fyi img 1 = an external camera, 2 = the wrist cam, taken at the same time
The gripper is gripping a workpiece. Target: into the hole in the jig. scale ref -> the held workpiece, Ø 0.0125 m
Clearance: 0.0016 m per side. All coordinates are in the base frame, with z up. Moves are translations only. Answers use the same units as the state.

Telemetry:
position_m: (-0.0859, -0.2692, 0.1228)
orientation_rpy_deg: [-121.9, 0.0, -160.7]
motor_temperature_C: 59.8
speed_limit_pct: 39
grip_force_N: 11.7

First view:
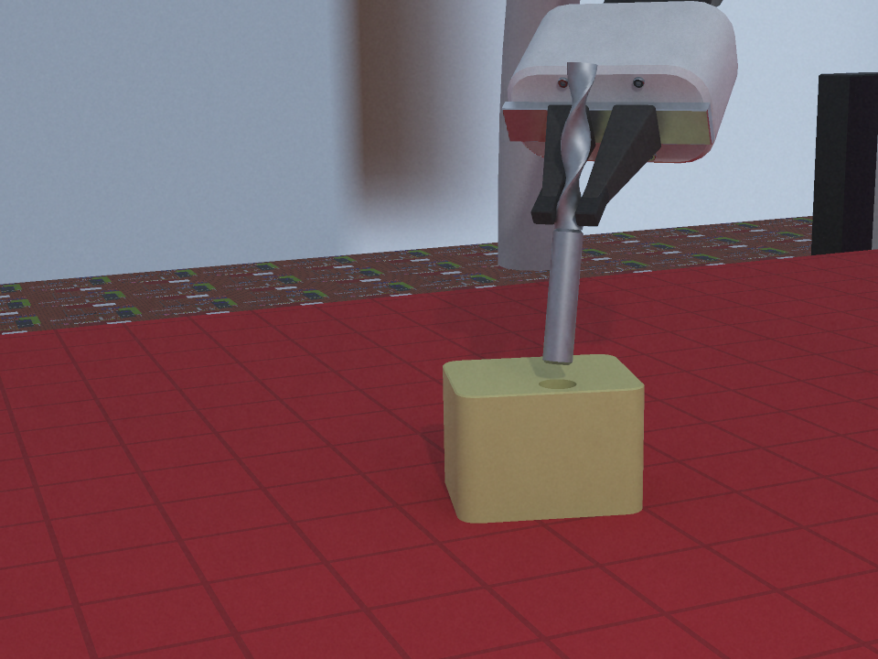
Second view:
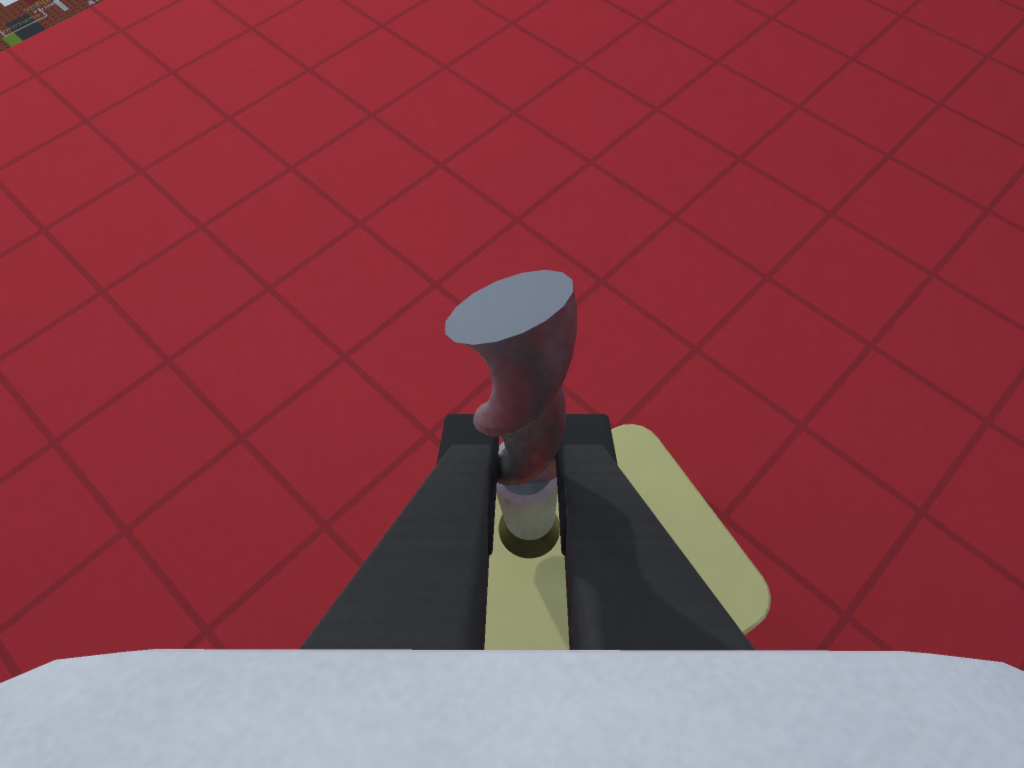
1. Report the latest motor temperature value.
59.8 C

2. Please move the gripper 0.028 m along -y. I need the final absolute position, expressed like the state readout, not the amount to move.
(-0.0859, -0.2972, 0.1228)
